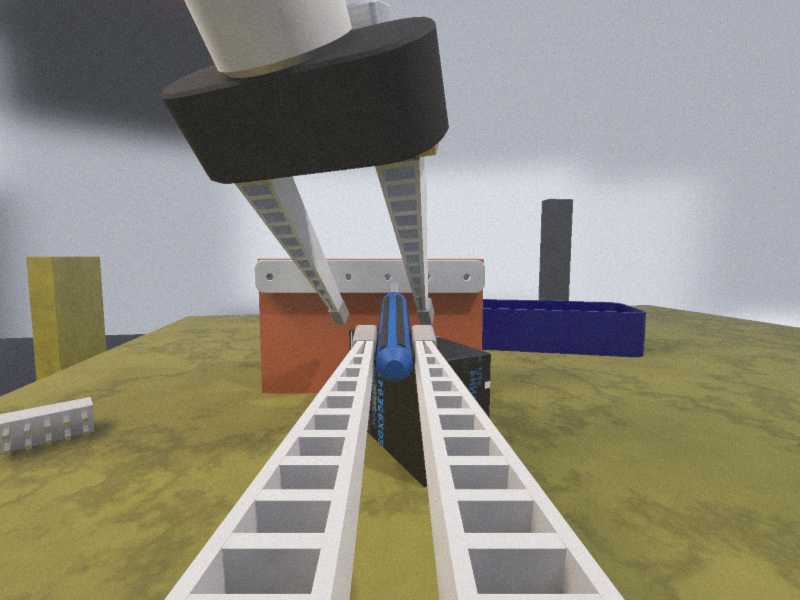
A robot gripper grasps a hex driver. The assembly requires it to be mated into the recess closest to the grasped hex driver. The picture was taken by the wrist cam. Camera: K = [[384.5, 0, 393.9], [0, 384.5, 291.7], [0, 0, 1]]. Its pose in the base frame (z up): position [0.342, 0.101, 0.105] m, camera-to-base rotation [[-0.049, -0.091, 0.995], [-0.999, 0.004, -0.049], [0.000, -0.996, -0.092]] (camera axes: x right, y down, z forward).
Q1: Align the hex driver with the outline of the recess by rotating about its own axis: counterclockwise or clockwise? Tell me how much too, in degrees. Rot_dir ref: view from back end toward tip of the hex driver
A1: Unclear from this view: somewhere between 22° clockwise and 19° counterclockwise. A closer look or another angle would help.
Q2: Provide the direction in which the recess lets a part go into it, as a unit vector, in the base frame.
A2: [1.00, -0.05, 0.00]
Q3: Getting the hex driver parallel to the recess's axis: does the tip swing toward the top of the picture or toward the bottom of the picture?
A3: Down
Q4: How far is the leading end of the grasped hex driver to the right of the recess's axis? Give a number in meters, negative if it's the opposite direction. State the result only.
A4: 0.005
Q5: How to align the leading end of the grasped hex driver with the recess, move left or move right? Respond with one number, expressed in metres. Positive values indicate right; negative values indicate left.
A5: -0.005
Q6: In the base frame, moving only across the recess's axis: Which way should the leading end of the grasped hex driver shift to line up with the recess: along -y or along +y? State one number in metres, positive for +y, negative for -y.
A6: 0.005
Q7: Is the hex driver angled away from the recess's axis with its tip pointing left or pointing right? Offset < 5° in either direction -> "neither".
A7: neither
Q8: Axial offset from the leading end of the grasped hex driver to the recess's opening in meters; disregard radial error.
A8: Can't tell exactly from nearly end-on: probably 0.045 to 0.074 m. A look from the side would settle it.
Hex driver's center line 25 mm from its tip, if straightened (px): [394, 287]
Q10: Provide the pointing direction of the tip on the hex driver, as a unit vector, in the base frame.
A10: [0.99, -0.05, 0.16]
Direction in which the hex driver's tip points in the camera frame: [0.00, -0.25, 0.97]
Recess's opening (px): [387, 276]
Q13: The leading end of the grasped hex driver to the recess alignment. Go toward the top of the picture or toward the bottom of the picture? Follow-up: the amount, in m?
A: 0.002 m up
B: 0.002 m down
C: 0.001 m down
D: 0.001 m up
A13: A
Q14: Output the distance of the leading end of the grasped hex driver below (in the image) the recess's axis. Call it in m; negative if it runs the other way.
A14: 0.002
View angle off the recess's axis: 3°
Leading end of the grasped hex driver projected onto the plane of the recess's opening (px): [394, 279]
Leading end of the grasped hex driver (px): [394, 284]
